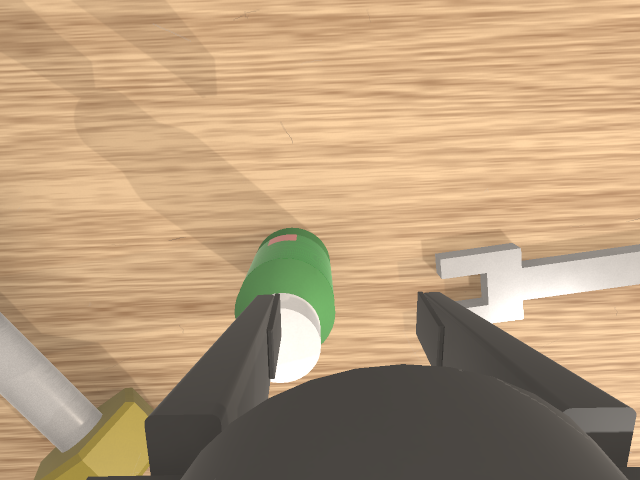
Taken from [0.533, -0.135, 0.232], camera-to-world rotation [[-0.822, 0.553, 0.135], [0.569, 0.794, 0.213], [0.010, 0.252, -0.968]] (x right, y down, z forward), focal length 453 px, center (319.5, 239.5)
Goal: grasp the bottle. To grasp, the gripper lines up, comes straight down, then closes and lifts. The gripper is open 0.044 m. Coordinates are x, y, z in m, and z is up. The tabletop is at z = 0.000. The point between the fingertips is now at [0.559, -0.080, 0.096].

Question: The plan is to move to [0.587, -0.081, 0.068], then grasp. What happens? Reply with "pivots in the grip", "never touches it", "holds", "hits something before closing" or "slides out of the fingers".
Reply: holds
